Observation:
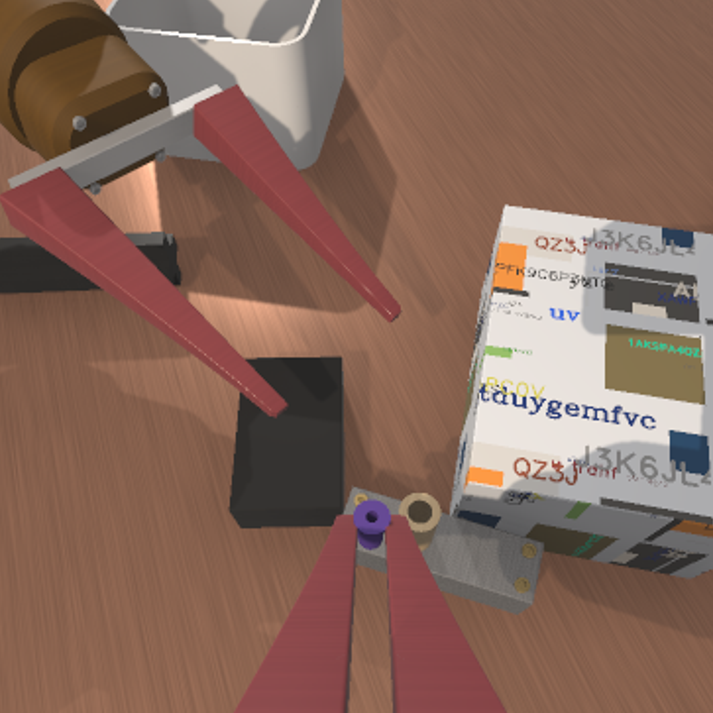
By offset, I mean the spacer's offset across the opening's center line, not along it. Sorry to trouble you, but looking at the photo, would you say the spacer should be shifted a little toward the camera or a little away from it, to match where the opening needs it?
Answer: away
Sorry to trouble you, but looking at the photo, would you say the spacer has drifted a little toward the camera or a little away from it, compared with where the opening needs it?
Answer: toward
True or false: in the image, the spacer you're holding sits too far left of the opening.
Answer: True
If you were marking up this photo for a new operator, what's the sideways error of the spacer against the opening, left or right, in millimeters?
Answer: Left, 16 mm
